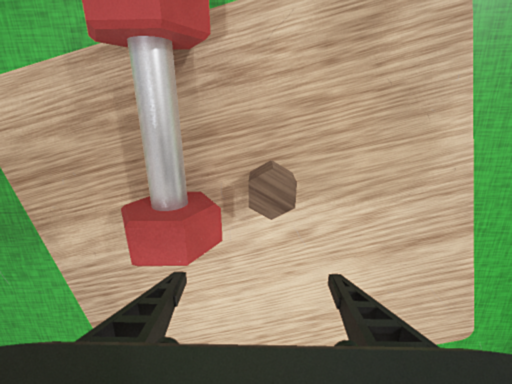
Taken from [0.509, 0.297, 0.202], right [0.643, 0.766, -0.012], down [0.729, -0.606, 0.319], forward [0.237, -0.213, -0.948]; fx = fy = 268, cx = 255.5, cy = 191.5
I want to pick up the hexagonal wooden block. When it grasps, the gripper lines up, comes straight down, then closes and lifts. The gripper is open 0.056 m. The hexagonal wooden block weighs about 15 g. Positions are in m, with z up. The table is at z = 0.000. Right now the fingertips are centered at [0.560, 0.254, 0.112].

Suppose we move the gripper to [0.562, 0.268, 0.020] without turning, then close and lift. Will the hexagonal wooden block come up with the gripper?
Yes.

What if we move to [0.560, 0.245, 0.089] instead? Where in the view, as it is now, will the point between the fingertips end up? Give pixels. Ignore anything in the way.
[242, 258]

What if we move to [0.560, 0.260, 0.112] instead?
[268, 269]
